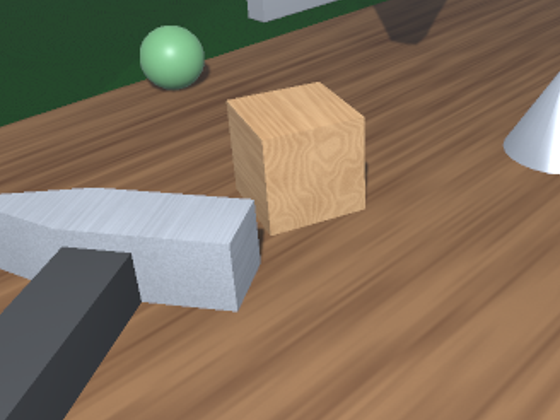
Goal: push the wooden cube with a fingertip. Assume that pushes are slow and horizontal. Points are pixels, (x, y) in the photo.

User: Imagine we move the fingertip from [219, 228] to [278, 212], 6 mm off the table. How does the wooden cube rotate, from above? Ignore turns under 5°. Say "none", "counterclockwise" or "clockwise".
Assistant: counterclockwise
